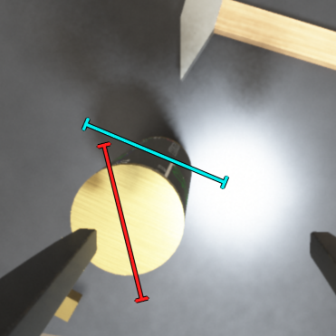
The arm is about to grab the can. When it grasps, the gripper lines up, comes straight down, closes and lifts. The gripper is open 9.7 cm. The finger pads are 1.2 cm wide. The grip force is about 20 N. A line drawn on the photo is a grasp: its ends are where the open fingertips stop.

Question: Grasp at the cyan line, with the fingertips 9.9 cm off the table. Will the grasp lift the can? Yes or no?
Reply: No
